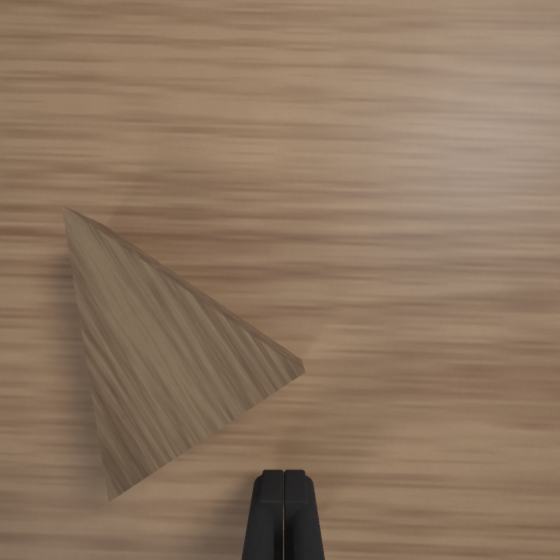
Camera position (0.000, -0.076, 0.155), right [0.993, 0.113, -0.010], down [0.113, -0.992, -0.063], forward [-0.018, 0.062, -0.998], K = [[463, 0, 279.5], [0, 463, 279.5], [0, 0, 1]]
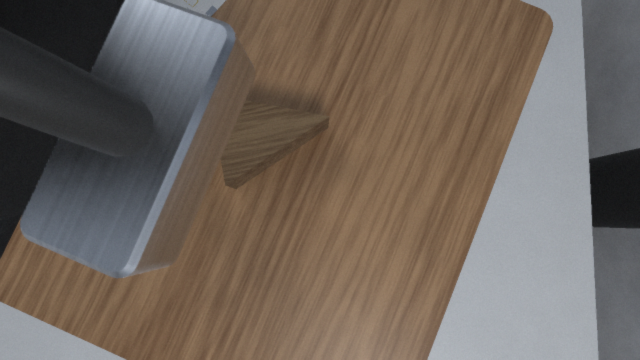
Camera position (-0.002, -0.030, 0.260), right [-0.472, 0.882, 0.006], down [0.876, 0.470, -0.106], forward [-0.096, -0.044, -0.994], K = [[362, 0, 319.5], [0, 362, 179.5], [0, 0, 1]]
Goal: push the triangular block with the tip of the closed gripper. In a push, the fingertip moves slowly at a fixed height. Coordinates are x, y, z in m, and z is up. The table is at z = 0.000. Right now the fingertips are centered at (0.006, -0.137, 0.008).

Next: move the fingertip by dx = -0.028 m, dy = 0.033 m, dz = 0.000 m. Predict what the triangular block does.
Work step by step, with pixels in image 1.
The push goes from (283, 510) to (206, 393).
In image 1, it goes mostly up.
The center of mass is at (172, 352). Projected to the push's height, it's at (177, 350).
The push's line passes through the center of mass.
Pushing up, through the center of mass, slides it with almost no turn.
Answer: It slides along with almost no turn.
